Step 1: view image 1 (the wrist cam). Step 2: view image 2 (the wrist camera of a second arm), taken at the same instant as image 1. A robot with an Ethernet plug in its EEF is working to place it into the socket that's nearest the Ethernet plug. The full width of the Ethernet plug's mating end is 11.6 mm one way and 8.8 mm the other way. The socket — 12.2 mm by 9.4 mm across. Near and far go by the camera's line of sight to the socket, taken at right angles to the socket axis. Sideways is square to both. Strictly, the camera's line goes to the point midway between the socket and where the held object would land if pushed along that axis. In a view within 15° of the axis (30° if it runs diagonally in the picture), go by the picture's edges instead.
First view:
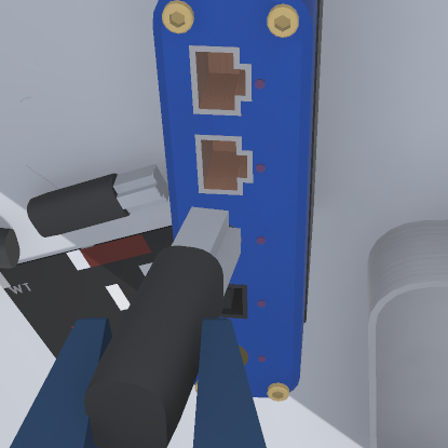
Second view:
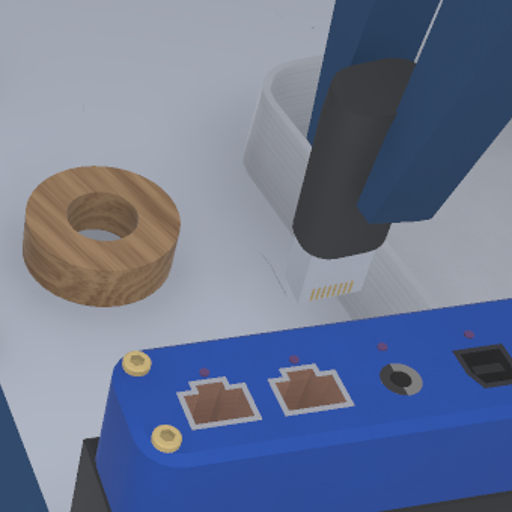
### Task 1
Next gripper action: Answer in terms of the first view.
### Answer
Swing the Ethernet plug's tail end 7 degrees right and 6 degrees to the far side, pivoting on its tip. Shift the Ethernet plug 1 mm left and 5 mm to the far side. Then push it straight in.
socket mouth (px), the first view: (219,165)
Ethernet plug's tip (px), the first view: (211,236)
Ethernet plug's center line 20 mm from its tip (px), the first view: (181,300)
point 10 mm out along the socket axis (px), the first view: (213,193)
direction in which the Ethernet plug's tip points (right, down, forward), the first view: [0.18, -0.57, 0.80]
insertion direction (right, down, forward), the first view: [0.08, -0.68, 0.73]
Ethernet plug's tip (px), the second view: (322,284)
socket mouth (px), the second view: (310,392)
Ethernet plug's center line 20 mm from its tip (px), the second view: (344,212)
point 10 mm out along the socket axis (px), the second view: (324,360)
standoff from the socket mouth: 30 mm
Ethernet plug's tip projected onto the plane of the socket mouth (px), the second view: (282,386)
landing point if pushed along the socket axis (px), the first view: (230,145)
